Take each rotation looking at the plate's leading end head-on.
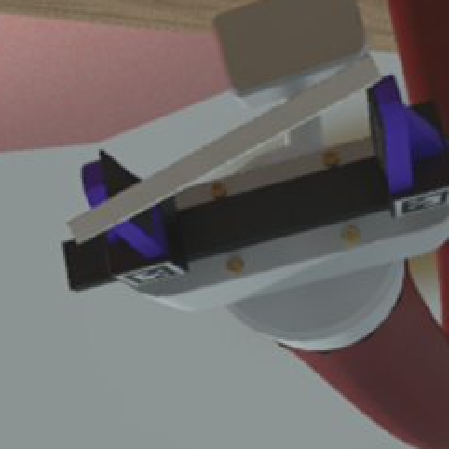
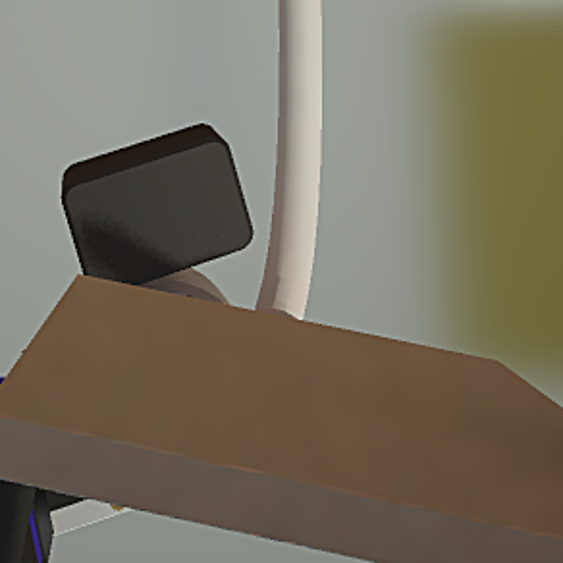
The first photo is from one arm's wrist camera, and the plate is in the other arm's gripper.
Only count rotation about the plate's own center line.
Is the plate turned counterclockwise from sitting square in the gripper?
yes
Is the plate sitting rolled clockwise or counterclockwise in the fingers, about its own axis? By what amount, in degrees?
counterclockwise, 12 degrees
